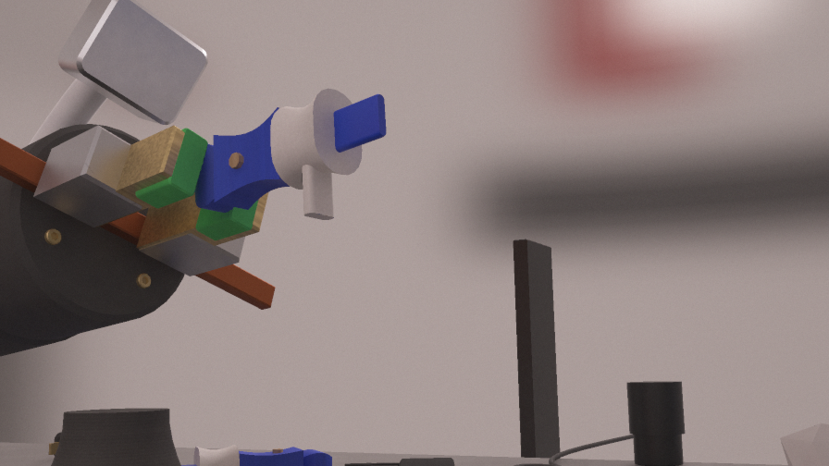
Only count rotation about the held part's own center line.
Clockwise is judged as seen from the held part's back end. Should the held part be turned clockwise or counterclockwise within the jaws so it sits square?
counterclockwise
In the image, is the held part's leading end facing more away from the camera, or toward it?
toward
